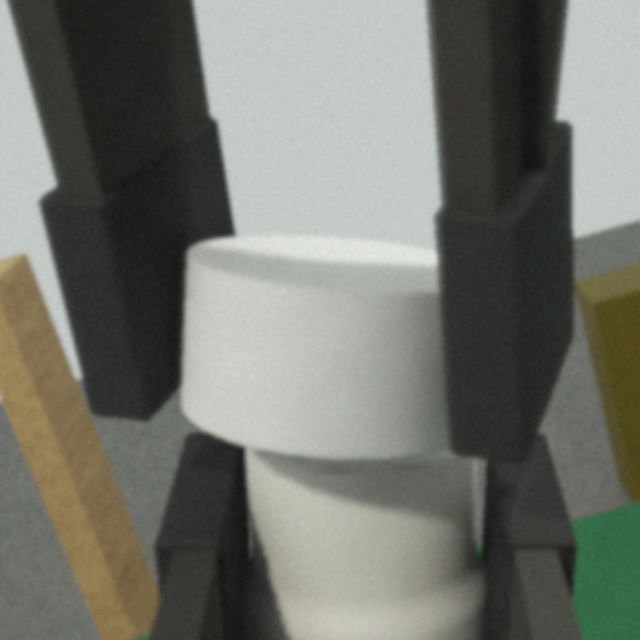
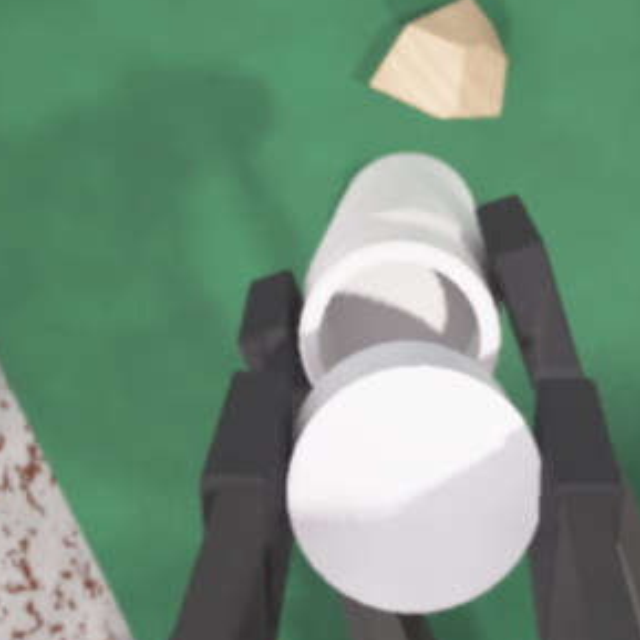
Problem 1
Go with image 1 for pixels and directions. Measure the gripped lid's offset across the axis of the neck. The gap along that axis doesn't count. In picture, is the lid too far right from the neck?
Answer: No
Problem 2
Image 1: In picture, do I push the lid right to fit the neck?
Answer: Yes
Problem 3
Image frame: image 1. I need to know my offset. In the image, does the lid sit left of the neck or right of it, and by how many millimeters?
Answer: Left of it, 3.7 mm
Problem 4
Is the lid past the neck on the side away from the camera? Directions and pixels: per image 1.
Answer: No
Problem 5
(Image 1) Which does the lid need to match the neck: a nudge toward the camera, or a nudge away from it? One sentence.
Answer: It needs a nudge away from the camera.
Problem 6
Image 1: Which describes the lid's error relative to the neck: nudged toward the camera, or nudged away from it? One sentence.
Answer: It's nudged toward the camera.
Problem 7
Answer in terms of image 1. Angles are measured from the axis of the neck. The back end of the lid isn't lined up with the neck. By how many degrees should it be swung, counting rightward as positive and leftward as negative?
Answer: -6°
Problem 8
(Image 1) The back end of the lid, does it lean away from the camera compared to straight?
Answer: Yes
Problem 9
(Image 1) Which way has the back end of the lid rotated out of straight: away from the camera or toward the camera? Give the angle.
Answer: Away from the camera, 2°
